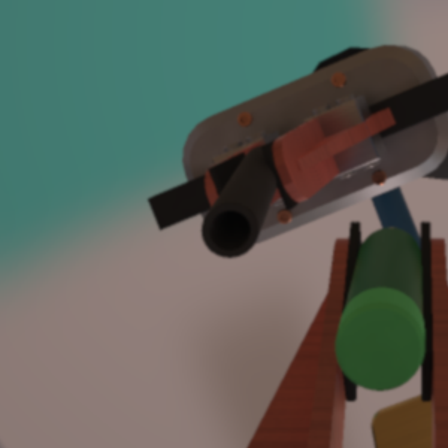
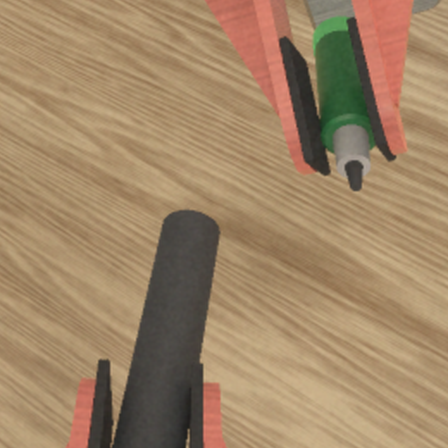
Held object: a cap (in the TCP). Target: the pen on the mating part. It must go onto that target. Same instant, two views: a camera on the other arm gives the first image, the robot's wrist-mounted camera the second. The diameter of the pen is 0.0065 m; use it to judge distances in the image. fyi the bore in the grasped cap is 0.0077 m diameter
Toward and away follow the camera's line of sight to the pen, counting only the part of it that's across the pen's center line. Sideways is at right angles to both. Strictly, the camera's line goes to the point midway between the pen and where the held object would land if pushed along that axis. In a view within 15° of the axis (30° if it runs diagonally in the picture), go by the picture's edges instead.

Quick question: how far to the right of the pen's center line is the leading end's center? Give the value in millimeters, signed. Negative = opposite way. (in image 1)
-28
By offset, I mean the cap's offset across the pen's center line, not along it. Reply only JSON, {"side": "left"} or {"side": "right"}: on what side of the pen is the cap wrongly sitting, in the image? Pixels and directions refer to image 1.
{"side": "left"}
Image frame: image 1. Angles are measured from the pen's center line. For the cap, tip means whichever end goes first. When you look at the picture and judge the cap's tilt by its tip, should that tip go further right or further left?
The tip should go further left.
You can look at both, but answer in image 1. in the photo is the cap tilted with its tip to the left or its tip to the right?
right
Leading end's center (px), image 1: (230, 230)
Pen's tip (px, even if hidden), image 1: (392, 234)
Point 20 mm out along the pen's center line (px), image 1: (395, 207)
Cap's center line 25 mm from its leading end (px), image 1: (248, 194)
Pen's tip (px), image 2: (356, 187)
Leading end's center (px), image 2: (191, 227)
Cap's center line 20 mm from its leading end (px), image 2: (173, 320)
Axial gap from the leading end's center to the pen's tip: 1 mm
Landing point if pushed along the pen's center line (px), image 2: (191, 225)
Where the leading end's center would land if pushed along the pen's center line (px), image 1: (229, 231)
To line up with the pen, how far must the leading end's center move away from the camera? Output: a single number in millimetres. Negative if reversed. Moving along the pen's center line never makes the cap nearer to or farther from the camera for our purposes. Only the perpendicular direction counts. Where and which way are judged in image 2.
-10
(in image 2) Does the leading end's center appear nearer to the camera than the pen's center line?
No
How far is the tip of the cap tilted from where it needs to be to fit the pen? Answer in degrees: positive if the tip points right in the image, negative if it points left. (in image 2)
+5°
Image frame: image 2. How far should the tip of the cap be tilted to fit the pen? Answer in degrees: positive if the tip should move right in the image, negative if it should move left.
-5°
